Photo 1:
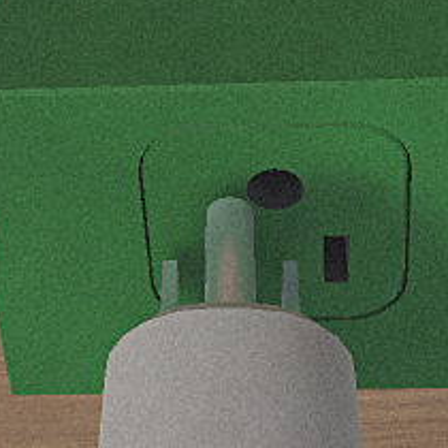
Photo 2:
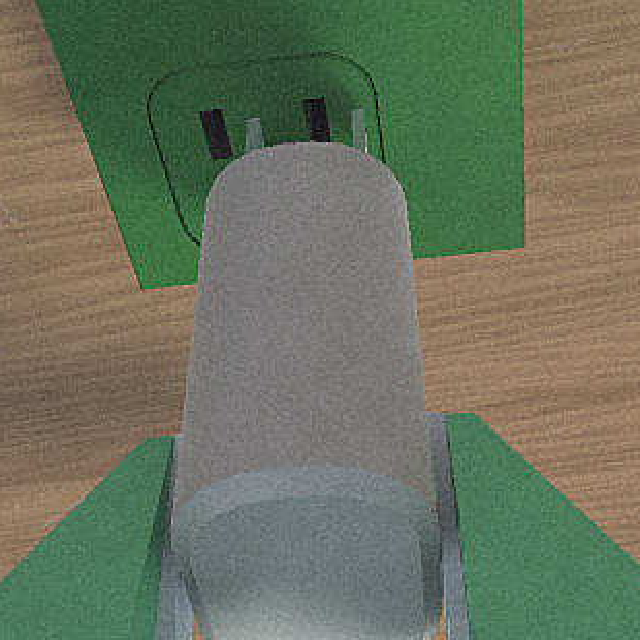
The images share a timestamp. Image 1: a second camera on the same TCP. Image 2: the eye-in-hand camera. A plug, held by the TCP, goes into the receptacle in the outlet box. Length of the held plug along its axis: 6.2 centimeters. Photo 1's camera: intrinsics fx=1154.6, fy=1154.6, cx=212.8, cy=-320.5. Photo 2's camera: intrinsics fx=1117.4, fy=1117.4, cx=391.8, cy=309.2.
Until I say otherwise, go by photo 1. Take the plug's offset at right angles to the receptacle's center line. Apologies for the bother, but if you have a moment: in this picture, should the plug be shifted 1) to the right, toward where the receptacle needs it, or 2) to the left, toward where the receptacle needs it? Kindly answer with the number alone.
1
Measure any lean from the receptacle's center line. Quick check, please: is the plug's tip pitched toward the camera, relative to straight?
Yes
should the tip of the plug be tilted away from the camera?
yes
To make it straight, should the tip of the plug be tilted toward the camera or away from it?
The tip should be tilted 2° away from the camera.
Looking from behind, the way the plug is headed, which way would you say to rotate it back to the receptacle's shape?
Counterclockwise.
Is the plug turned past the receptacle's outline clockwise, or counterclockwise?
clockwise
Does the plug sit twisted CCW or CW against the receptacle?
It sits twisted 3° CW.
